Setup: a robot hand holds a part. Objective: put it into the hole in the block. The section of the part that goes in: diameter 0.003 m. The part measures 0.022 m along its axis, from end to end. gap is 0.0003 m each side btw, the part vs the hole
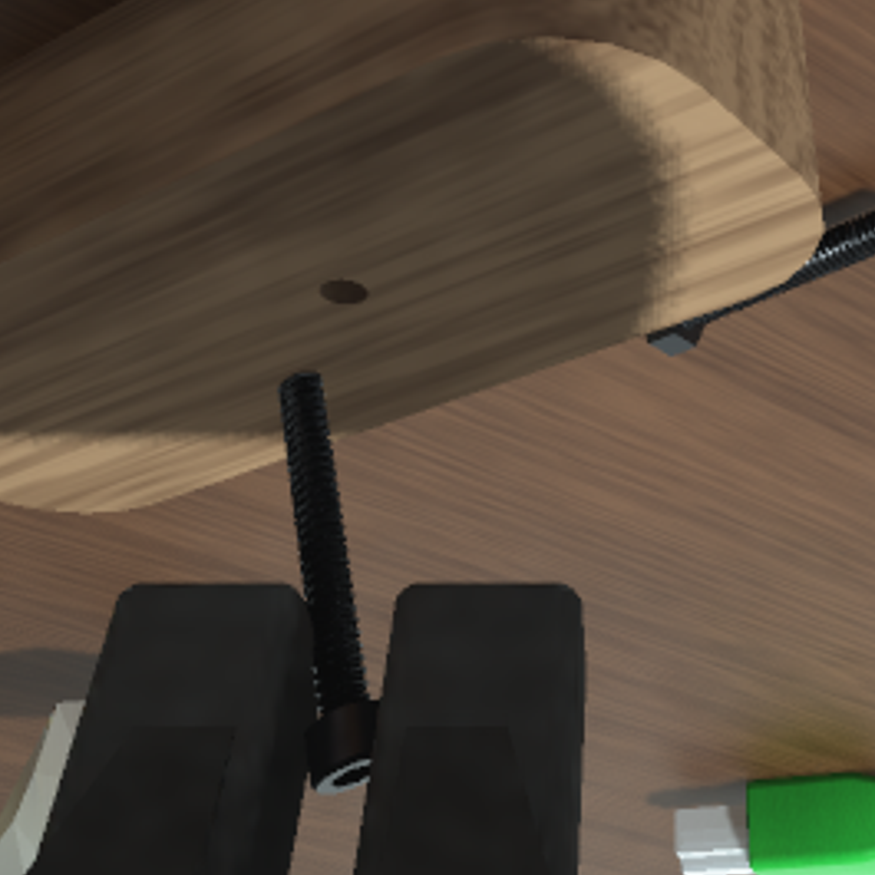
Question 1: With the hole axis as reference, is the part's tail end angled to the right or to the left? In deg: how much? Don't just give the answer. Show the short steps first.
Tip at [299, 382]
20 mm back along its center line: [347, 725]
If it were straight, that would be at [220, 750]
The difference has a component of 119.7 px to the right
At about 18.18 px/mm, that's 119.7 / 18.18 = 6.6 mm
Its tail end leans asin(6.6 / 20) = 19° that way, so its tip points to the left
Answer: right, 19°
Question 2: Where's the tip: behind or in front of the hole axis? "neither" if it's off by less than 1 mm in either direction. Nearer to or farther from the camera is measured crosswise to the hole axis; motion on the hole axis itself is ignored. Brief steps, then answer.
Tip at [299, 382], hole at [343, 292]
Gap along the axis ≈ 7.6 mm
Pushed straight in, it lands at [322, 274]
Its miss has a component of 15.4 px toward the viewer
Scale that way ≈ 7.0 px/mm
Offset = 15.4 / 7.0 = 2.2 mm
Answer: in front
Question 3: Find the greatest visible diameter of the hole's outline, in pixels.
49 px
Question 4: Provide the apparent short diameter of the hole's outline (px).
24 px
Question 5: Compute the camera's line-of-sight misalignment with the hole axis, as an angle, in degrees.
63°
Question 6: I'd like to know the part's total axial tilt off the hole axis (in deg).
20°
